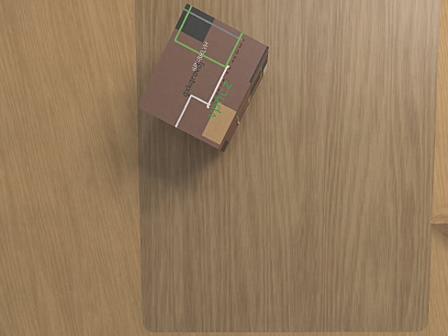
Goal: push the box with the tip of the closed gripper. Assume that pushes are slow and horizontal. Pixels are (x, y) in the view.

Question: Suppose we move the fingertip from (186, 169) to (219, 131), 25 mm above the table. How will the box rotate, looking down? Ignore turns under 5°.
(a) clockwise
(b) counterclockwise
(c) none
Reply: b
